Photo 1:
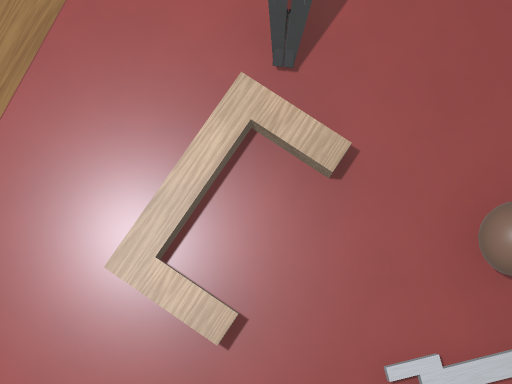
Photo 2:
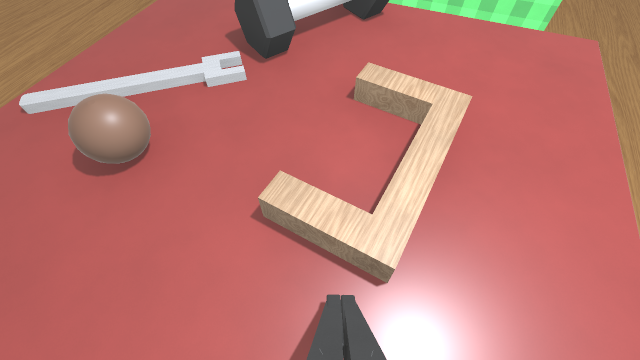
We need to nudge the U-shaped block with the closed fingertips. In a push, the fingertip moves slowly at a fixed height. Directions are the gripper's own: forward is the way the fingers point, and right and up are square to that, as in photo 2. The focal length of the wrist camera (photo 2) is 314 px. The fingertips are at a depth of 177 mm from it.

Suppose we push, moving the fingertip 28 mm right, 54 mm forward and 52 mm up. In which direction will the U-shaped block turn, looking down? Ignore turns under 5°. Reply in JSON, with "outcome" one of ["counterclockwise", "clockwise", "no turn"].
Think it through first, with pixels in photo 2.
The push goes from [340, 302] to [380, 192].
In photo 2, it goes mostly up.
The center of mass is at [392, 158].
The push's line passes through the center of mass.
Pushing up, through the center of mass, slides it with almost no turn.
Answer: {"outcome": "no turn"}

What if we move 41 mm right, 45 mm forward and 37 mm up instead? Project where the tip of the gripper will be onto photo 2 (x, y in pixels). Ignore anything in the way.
[400, 217]

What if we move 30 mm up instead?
[342, 251]
